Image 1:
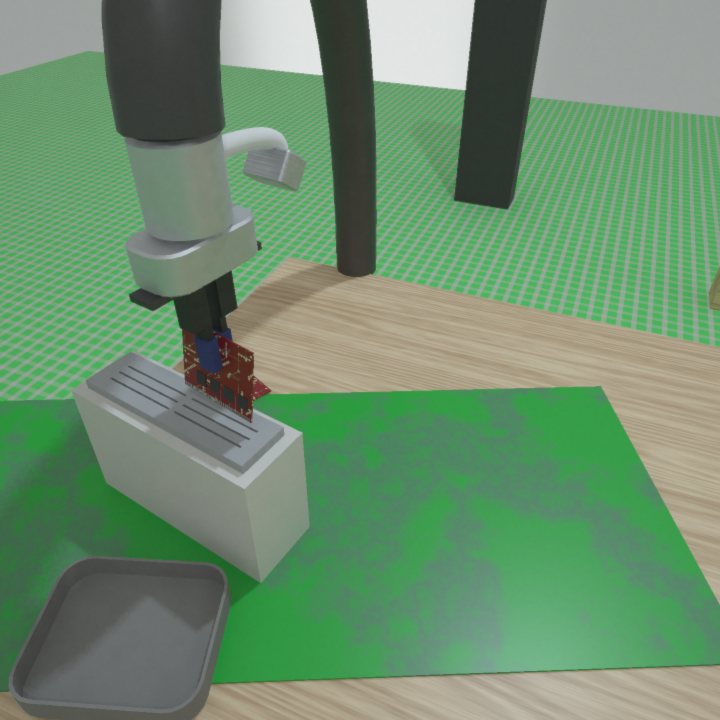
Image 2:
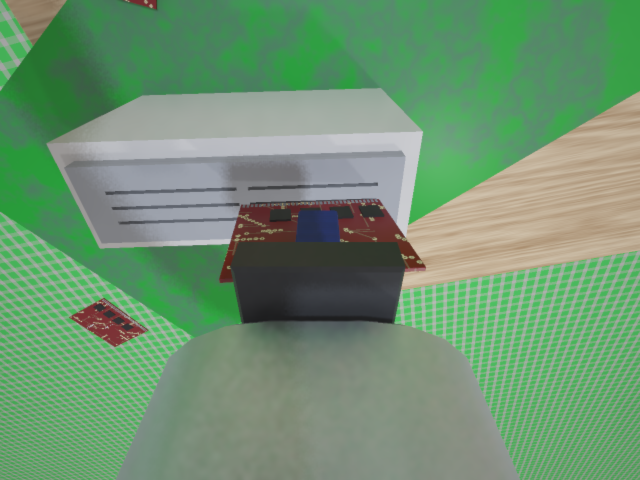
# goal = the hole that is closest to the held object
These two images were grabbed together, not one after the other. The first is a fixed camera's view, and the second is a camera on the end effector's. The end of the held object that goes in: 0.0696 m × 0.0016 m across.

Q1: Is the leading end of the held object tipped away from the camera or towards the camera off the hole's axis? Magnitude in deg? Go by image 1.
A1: Towards, 1°

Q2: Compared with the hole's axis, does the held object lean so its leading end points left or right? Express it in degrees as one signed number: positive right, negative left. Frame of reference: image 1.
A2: -7

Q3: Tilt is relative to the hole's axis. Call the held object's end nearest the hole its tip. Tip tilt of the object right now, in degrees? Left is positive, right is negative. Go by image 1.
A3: +7°

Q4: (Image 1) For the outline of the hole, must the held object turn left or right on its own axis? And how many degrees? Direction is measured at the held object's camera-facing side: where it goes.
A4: Right, 1°

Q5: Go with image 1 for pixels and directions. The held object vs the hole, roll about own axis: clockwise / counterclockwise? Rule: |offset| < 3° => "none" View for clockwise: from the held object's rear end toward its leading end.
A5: none
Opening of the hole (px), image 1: (223, 414)
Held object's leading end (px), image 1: (217, 402)
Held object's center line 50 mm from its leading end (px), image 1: (216, 348)
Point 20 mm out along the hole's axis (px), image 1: (219, 395)
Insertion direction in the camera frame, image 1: [0.00, 0.79, 0.62]
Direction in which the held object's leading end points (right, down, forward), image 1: [-0.11, 0.81, 0.57]
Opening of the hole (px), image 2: (312, 186)
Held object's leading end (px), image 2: (311, 203)
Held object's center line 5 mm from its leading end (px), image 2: (311, 206)
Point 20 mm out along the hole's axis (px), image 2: (313, 204)
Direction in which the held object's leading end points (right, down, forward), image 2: [-0.09, -0.48, 0.87]
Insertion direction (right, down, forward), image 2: [-0.03, -0.57, 0.82]
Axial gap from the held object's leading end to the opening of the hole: 13.9 mm
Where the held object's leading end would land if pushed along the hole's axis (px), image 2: (311, 190)
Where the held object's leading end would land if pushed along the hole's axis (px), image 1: (220, 415)

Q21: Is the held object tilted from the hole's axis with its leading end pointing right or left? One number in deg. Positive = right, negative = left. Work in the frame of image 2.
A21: -4

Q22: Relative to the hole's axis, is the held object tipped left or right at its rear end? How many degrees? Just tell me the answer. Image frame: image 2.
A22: Right, 4°

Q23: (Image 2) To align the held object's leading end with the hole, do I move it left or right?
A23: Right
